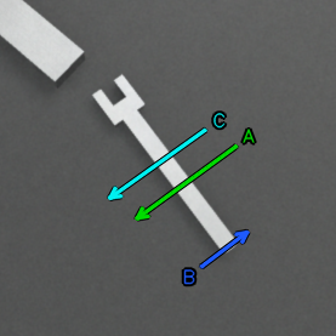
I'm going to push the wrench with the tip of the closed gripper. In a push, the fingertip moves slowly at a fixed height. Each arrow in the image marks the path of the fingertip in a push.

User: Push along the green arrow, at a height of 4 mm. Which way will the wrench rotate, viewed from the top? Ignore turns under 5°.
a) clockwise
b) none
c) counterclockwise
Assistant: a
